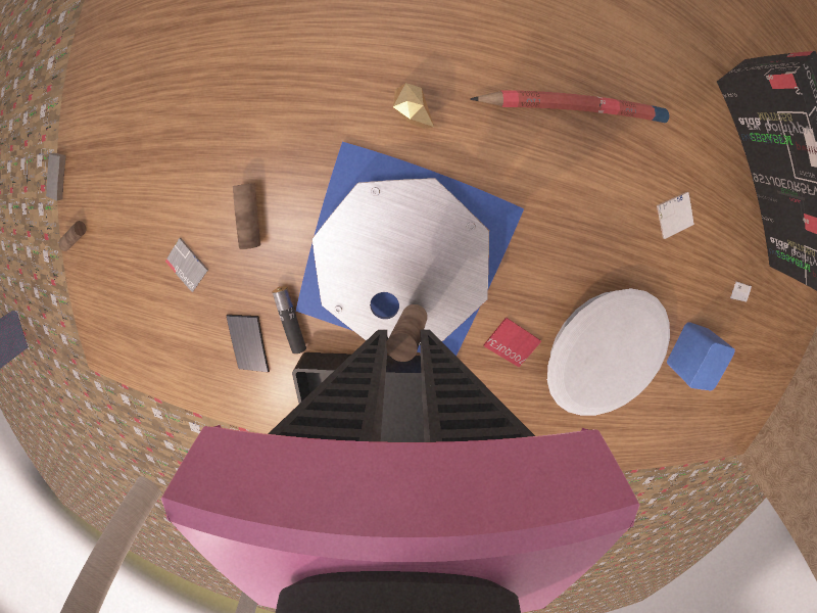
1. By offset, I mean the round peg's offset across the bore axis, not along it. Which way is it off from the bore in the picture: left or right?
Right
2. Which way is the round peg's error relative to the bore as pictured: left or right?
Right
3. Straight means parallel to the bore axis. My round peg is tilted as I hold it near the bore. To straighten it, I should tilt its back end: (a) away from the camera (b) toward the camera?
a
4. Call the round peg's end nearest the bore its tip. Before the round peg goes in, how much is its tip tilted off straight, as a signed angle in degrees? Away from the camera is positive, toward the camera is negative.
+3°
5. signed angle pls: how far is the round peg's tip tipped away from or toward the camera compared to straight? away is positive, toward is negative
+3°
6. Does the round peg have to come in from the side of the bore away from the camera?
Yes
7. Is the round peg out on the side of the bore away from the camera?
Yes
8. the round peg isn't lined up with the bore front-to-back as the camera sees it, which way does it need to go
forward, toward the camera
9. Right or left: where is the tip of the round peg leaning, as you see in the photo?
right
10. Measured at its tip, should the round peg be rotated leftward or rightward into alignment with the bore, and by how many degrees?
Leftward, 8°
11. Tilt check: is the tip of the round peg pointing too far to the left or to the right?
right
